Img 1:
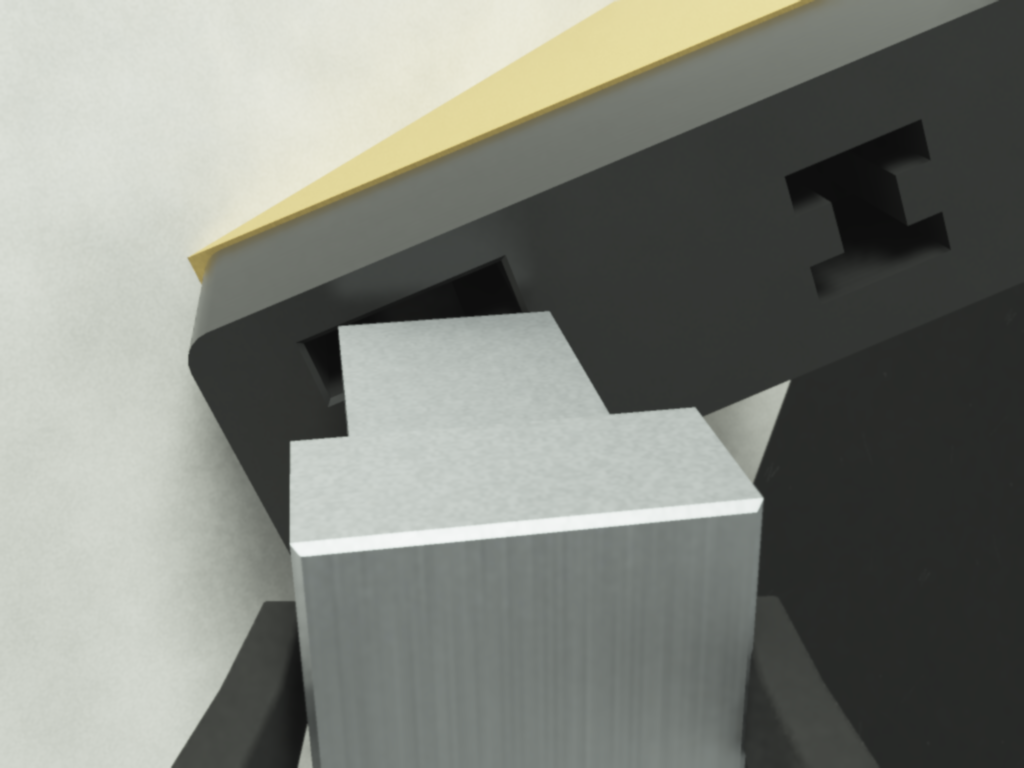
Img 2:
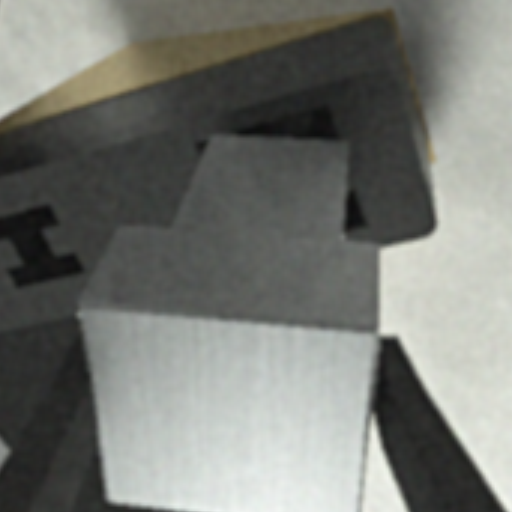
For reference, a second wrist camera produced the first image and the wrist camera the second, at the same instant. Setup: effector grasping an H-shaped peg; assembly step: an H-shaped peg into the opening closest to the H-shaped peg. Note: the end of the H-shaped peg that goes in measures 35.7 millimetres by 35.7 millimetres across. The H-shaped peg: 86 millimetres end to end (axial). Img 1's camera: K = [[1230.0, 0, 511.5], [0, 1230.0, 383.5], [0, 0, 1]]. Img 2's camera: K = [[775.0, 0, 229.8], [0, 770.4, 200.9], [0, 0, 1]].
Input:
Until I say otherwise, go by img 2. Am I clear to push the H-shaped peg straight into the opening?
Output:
No. Roll the H-shaped peg 20° counterclockwise, as seen from its back end. Then guide it straight in.
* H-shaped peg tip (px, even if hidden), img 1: (448, 412)
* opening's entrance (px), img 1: (443, 393)
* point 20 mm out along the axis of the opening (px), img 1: (457, 441)
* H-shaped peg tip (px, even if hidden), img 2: (279, 195)
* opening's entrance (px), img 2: (282, 184)
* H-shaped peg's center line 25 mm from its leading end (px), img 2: (268, 244)
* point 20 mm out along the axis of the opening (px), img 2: (273, 219)
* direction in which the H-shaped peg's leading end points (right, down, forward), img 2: [0.16, -0.49, 0.86]
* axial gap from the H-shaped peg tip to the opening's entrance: 8 mm
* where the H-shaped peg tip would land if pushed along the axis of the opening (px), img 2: (282, 183)
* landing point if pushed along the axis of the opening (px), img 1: (443, 395)
